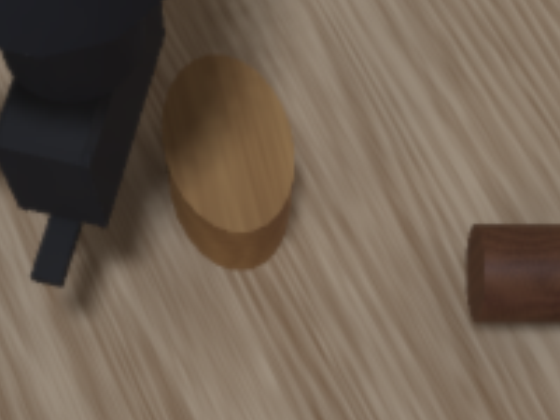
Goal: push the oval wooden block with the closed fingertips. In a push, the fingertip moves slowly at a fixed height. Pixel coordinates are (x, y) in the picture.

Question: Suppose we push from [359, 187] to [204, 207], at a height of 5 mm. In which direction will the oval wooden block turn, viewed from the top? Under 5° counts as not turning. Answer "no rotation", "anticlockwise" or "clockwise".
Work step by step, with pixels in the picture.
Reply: In the picture, it goes mostly left.
The center of mass is at [228, 164]. Projected to the push's height, it's at [228, 180].
The push's line passes below the center of mass.
Pushing left, below the center of mass, turns it clockwise.
Answer: clockwise
